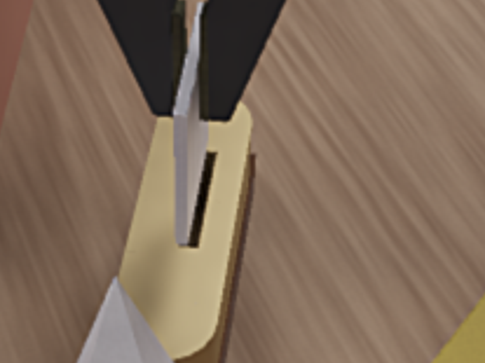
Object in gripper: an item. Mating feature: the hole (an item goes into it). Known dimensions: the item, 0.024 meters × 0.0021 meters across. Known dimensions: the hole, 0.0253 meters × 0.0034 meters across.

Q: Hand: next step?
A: Tilt the item's back end 5.5° further from the camera, pivoting on its lower end. Move the item 0.12 cm to the right and 0.87 cm further from the camera. Then push it straight in.
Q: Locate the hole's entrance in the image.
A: (198, 197)
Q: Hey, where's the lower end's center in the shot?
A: (192, 190)
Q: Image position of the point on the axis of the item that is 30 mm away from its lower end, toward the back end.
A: (193, 65)
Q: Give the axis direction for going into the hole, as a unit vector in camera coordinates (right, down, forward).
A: [0.01, 0.59, 0.81]
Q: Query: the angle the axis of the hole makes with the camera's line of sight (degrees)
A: 44.5°
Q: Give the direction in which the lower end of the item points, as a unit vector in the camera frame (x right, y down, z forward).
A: [0.01, 0.51, 0.86]
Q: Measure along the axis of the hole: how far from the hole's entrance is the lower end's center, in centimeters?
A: 1.05 cm
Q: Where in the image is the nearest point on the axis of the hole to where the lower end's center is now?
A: (198, 156)
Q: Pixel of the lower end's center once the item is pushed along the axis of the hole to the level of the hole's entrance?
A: (192, 231)
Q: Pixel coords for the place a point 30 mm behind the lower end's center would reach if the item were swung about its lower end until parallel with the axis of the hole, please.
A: (191, 52)
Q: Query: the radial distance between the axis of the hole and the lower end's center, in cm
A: 0.88 cm
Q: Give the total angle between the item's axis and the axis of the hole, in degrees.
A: 5.5°
